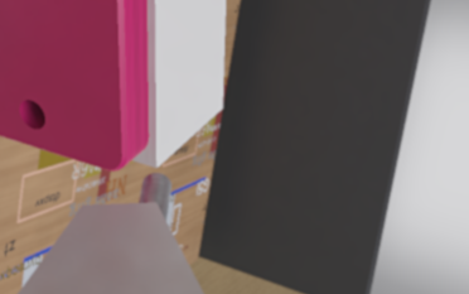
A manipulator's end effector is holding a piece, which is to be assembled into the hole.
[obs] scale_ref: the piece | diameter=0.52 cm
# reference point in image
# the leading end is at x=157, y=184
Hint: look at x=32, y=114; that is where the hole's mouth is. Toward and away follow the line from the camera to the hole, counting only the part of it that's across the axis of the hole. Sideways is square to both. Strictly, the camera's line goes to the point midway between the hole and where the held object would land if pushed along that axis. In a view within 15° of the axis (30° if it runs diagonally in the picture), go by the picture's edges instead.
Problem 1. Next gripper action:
Tilt the piece's rear end 18° toward the top of the picture and 18° to the far side, pivoting on its leading end. Move the piece 25 mm toward the top of the picture and 30 mm to the far side. Then slide it straight in.
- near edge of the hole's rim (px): x=40, y=107
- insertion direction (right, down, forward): [0.50, -0.38, 0.78]
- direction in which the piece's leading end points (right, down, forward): [0.09, -0.44, 0.89]
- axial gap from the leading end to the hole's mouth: 14 mm
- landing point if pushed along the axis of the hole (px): x=193, y=149
